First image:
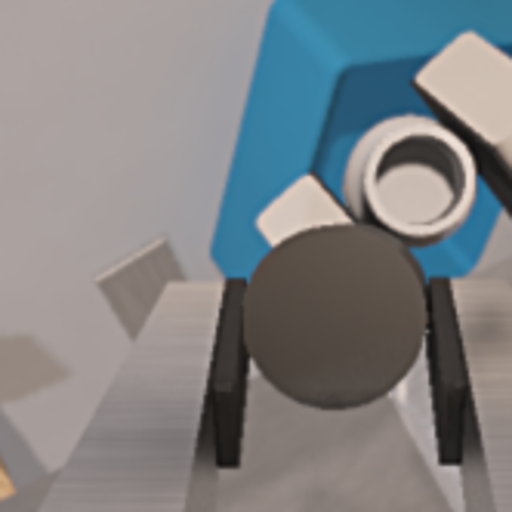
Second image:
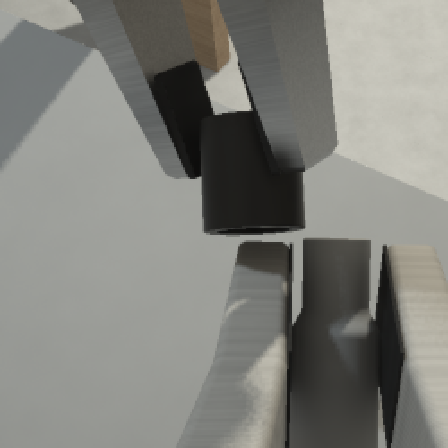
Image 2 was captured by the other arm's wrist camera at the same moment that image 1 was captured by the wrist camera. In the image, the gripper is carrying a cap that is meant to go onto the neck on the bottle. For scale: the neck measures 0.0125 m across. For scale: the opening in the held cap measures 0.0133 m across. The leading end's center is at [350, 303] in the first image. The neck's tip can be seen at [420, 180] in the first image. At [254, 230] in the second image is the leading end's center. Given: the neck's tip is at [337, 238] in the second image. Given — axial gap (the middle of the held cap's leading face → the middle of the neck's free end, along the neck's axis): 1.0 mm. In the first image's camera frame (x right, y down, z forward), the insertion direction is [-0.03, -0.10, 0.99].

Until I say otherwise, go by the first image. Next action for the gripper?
Tilt the cap's tail end 5° right, pivoting on its leading end. Shift the cap 7.9 mm right and 13.8 mm up in the image. Then guide it straight on.
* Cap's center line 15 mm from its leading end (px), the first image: [337, 314]
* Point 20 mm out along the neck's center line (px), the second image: [339, 130]
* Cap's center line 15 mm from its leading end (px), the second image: [251, 147]
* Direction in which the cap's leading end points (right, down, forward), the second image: [0.05, 1.00, -0.06]
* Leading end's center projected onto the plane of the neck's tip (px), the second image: [254, 236]
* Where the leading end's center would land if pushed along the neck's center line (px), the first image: [350, 302]
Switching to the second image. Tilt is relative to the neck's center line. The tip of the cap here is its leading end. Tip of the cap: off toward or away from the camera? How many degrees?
Toward, 4°
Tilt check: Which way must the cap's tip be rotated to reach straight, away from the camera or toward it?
The tip must be rotated 4° away from the camera.
